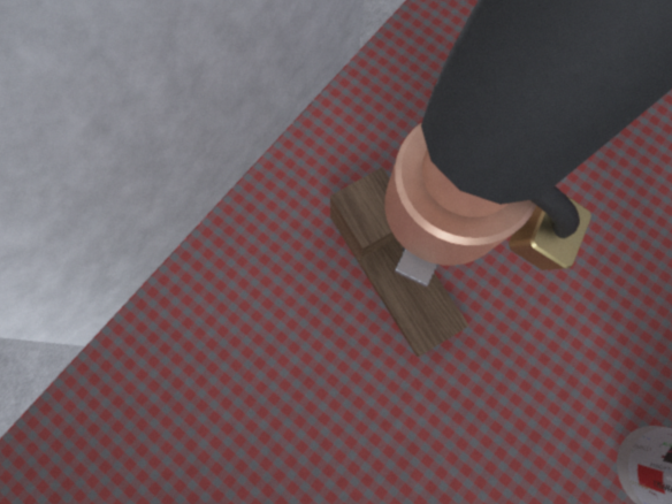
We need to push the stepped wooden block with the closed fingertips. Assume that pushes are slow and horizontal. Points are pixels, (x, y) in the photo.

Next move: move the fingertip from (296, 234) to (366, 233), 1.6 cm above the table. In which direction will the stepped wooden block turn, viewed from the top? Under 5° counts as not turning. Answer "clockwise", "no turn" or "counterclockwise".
clockwise
